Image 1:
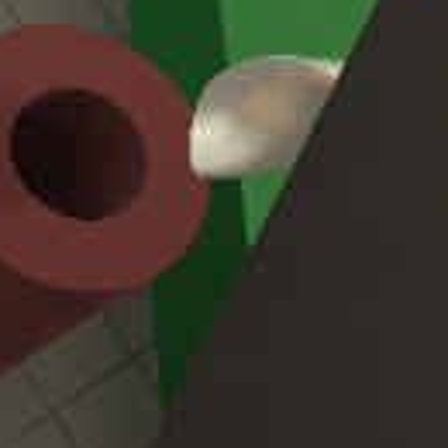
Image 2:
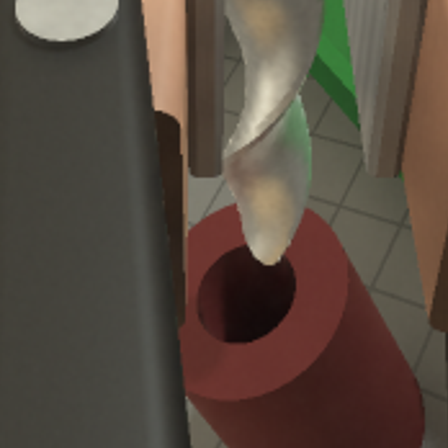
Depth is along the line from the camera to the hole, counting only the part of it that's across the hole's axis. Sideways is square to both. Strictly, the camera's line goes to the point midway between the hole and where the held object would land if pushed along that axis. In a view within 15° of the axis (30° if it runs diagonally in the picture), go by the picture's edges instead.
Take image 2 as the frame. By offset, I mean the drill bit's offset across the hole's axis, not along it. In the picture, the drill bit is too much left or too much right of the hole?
Too much right

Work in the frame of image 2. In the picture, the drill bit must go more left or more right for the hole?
More left

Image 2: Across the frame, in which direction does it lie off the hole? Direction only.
right

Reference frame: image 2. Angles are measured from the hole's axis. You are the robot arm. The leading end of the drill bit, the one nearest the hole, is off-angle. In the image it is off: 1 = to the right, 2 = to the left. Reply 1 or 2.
2
